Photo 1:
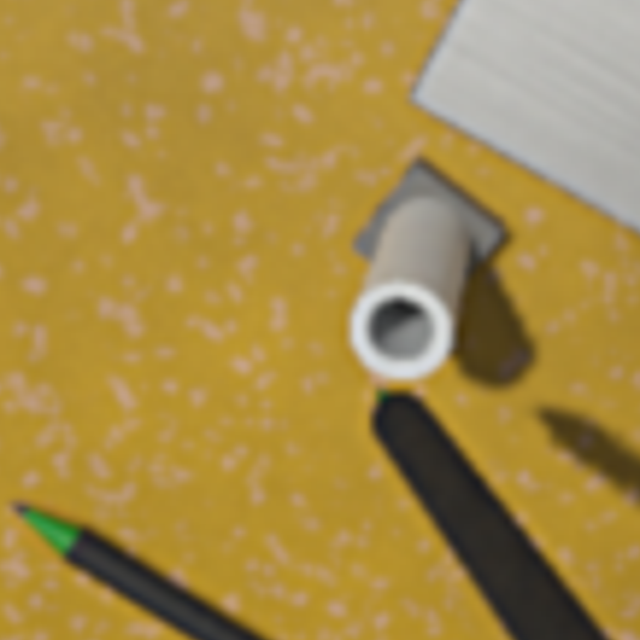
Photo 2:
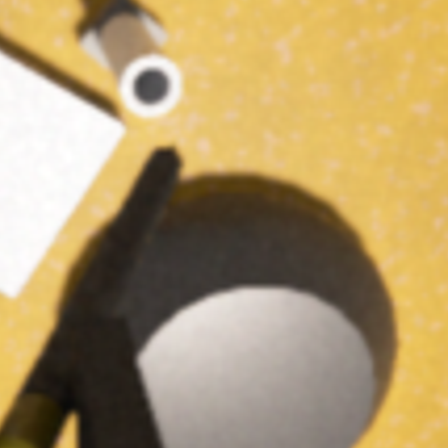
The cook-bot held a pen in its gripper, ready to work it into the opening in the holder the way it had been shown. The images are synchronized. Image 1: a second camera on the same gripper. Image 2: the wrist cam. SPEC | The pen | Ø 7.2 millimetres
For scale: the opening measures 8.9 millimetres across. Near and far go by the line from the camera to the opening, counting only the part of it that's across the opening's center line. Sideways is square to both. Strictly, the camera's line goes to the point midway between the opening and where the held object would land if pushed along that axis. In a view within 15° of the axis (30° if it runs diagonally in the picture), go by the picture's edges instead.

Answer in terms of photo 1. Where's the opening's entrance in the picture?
[400, 331]
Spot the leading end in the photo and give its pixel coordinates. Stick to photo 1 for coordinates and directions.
[378, 390]
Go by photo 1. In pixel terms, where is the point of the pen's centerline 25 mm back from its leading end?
[429, 460]
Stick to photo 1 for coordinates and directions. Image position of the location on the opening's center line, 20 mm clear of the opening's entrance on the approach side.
[387, 379]
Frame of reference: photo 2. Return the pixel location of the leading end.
[173, 145]
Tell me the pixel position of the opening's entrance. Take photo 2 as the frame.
[151, 86]
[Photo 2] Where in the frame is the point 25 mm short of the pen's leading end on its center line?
[153, 186]
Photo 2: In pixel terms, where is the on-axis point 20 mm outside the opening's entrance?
[165, 111]
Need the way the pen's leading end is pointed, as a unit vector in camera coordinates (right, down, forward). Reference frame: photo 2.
[0.29, -0.43, 0.86]
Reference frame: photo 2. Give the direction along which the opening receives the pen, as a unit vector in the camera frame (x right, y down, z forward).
[-0.02, -0.45, 0.89]
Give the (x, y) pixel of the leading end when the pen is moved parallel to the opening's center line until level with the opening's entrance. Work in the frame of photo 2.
[148, 101]
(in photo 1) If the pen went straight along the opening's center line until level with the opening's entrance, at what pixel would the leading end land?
[402, 307]
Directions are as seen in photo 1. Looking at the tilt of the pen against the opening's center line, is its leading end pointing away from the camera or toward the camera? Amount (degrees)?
Away, 6°
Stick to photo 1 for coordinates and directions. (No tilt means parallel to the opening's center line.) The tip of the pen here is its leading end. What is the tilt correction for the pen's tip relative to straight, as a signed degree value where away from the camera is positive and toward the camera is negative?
-6°
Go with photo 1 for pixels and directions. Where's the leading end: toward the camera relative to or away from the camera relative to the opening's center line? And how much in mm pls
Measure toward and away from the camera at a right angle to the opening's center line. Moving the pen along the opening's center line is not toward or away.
Toward, 3 mm
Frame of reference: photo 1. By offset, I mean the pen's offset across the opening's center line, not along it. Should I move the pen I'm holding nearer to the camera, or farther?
I should move it farther.
